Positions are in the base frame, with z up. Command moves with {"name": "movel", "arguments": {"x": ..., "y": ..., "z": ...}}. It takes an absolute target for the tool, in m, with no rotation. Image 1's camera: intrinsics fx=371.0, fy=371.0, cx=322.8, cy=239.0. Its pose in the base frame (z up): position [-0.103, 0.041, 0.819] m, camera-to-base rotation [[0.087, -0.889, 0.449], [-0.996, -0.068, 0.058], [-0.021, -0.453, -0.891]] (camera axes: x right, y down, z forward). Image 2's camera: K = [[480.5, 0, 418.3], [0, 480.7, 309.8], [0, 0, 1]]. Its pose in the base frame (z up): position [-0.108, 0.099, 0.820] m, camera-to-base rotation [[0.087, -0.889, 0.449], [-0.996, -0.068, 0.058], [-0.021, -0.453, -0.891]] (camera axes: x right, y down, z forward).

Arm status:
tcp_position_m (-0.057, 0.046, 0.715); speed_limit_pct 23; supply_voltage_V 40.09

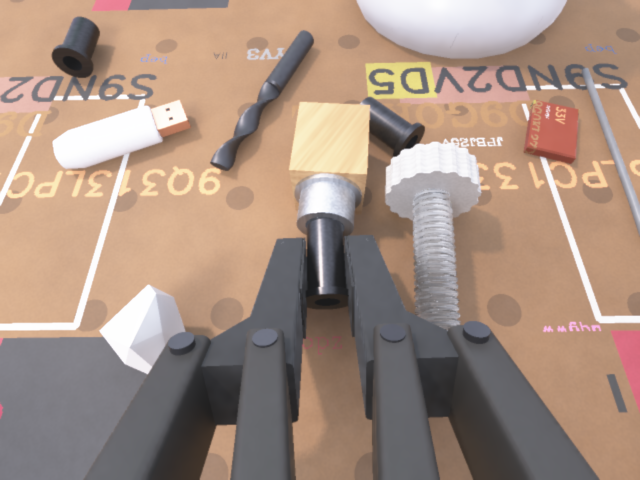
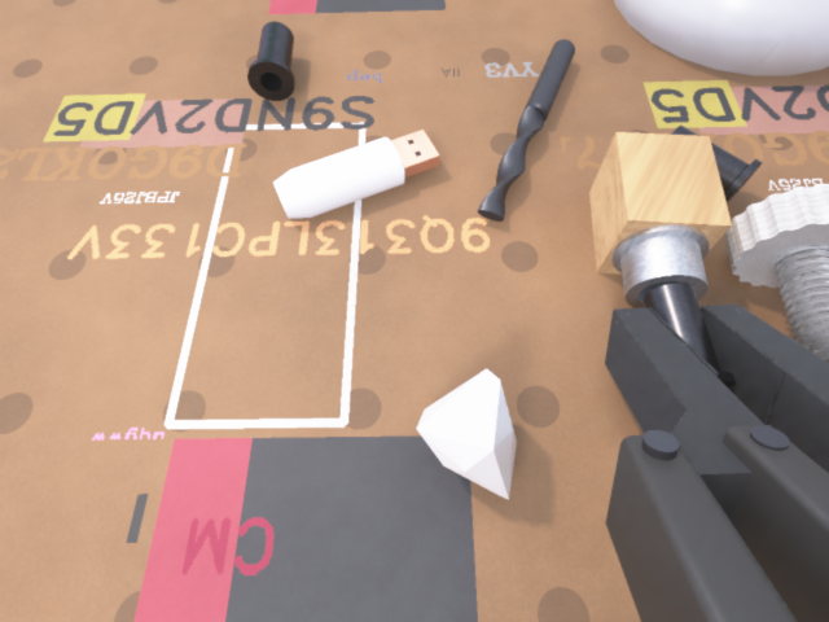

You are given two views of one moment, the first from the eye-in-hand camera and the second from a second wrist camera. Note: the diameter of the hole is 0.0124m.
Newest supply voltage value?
40.09 V
